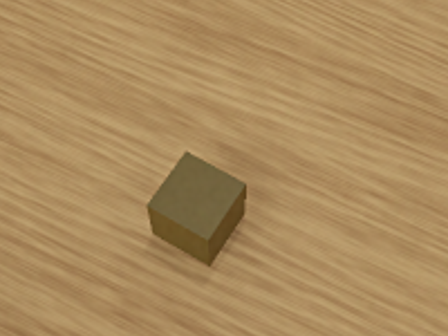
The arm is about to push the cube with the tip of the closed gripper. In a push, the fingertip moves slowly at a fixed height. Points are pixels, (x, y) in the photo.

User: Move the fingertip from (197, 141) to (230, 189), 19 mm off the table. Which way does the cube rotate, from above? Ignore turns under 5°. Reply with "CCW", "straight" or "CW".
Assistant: CW

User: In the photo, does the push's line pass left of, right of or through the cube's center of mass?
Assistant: Right of it

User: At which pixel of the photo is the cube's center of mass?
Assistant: (198, 209)
